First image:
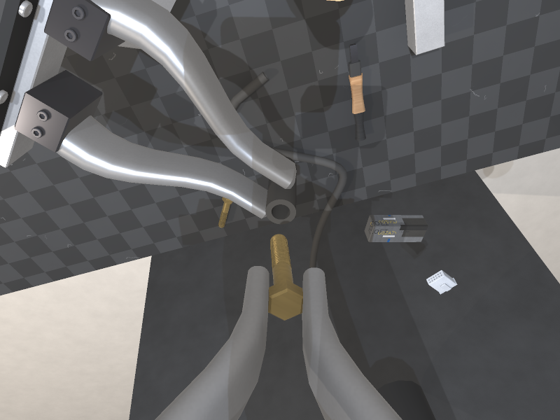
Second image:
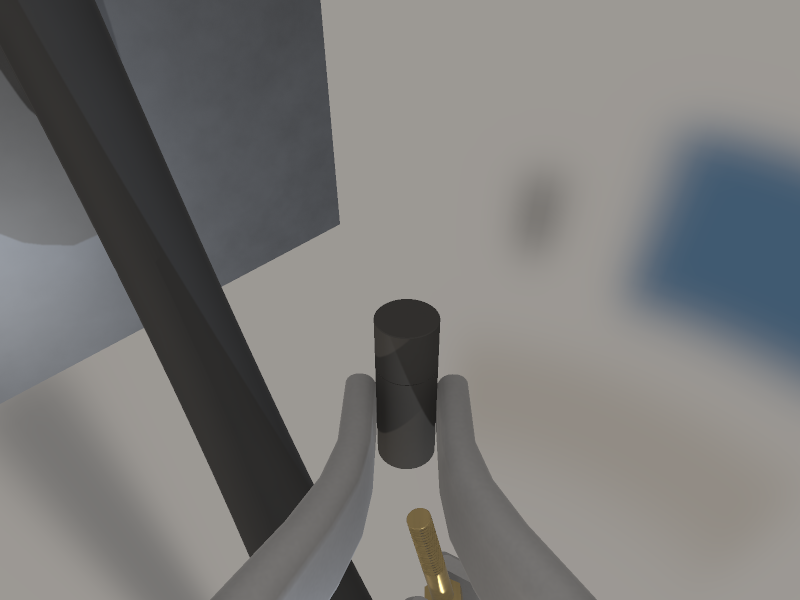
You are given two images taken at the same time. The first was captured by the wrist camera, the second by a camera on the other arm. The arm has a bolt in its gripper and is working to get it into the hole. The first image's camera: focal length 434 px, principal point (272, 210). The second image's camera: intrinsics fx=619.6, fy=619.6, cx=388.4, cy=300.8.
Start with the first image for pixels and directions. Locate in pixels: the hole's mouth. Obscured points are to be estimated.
(280, 212)
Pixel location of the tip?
(278, 241)
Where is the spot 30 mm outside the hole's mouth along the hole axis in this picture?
(277, 265)
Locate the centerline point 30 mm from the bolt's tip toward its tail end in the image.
(284, 292)
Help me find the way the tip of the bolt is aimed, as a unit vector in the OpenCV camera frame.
[-0.04, -0.42, 0.91]
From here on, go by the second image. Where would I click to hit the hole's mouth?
(406, 446)
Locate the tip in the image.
(418, 517)
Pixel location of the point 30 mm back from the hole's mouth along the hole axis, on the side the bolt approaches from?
(405, 531)
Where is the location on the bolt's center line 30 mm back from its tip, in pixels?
(441, 591)
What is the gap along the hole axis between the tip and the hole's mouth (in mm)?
21.8 mm
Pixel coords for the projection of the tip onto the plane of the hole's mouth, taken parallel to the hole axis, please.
(420, 453)
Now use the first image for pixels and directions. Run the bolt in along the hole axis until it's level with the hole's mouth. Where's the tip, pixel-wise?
(280, 204)
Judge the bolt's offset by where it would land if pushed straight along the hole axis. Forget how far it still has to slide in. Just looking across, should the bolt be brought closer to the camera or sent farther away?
farther away
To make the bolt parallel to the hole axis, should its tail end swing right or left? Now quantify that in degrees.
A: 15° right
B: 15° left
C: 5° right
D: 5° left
D
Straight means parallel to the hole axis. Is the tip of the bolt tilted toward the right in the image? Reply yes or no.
no
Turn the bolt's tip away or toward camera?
toward
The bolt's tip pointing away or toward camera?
away
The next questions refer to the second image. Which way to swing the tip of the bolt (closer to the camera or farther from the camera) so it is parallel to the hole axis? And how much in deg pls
closer, 1°
